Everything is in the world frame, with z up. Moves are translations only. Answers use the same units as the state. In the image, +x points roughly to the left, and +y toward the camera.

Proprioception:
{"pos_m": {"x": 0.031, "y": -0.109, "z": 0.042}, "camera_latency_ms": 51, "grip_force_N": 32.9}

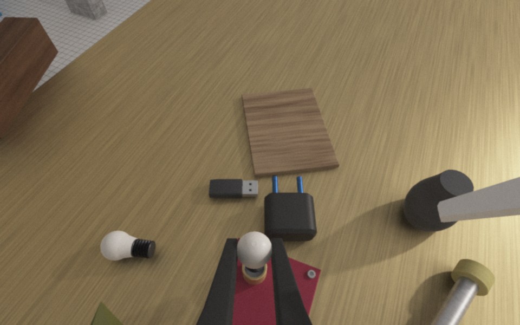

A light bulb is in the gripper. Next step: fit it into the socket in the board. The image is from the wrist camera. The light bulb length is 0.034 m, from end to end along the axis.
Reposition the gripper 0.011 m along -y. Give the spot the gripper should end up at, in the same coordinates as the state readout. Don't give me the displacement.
{"x": 0.031, "y": -0.120, "z": 0.042}
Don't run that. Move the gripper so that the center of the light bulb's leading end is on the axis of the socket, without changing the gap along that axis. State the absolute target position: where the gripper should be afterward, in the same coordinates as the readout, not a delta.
{"x": 0.031, "y": -0.109, "z": 0.042}
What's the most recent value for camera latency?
51 ms
